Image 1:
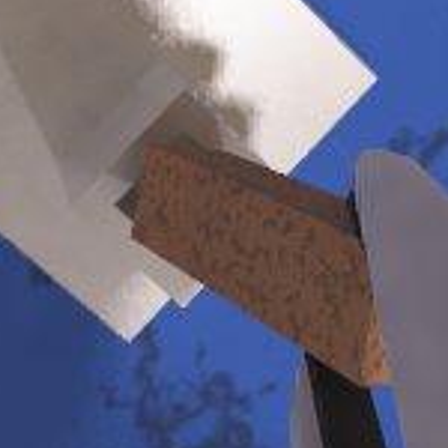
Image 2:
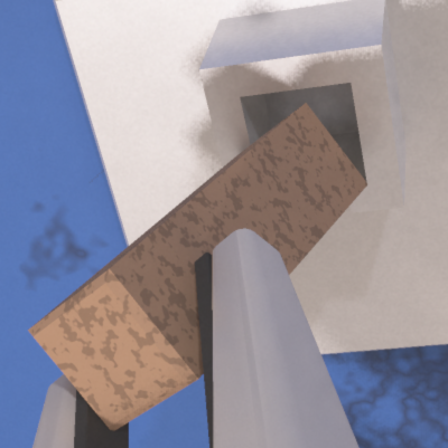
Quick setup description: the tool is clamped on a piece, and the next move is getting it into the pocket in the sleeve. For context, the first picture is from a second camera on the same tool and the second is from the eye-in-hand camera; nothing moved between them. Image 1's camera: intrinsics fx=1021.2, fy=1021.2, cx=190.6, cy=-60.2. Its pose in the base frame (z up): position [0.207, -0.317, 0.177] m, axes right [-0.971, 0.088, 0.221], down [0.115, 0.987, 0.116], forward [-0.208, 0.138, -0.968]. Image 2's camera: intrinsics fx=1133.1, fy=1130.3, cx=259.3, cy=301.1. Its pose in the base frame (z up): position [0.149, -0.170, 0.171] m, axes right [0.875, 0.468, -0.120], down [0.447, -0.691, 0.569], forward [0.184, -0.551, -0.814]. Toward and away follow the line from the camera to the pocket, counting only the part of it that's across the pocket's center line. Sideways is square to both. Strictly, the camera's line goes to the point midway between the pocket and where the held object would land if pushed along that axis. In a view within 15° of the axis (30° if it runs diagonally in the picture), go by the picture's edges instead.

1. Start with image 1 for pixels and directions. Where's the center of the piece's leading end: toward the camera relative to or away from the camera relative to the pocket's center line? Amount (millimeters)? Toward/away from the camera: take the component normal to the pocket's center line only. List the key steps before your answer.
Image 1: tip at [176, 191], pocket at [184, 200]
Image 2: tip at [303, 167], pocket at [304, 140]
Let g be the gap along the axis, d the offset away from image 1's camera, and s the offset to the right in image 1
s ≈ -0.4 mm
In image 1 it looks -1.8 mm out along the axis: 0.41 g + 0.91 d = -1.8
In image 2 it looks 4.3 mm out along the axis: 0.46 g - 0.89 d + 0.07 s = 4.3
Solving: g = 3.0 mm, d = -3.3 mm
Answer: Toward, 3.3 mm

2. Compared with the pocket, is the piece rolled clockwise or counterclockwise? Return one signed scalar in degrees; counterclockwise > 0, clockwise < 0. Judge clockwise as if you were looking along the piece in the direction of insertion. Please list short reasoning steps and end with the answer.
Across its tip, its midline runs from [169, 232] to [183, 151]
Matched to the pocket, that would run from [151, 225] to [201, 159]
So it's rolled about 32° counterclockwise
Answer: 32

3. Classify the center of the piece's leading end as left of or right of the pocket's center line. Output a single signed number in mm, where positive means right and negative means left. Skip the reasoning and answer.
-0.4

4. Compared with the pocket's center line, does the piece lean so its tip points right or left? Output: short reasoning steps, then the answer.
Tip at [176, 191]
50 mm back along its center line: [362, 287]
If it were straight, that would be at [260, 334]
The difference has a component of 113.5 px right
At about 7.95 px/mm, that's 113.5 / 7.95 = 14.3 mm
Its tail end leans asin(14.3 / 50) = 17° that way, so its tip points left
Answer: Left
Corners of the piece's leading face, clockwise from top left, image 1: [148, 148], [217, 154], [204, 234], [133, 230]
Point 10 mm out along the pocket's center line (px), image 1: [197, 221]
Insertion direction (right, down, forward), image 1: [-0.22, -0.12, 0.97]
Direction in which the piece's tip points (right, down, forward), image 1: [-0.49, -0.03, 0.87]
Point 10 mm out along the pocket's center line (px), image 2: [298, 170]
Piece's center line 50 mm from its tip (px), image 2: [155, 310]
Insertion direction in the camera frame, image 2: [0.12, -0.57, 0.81]
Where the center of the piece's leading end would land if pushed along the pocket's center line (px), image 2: [304, 159]
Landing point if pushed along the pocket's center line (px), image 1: [173, 185]
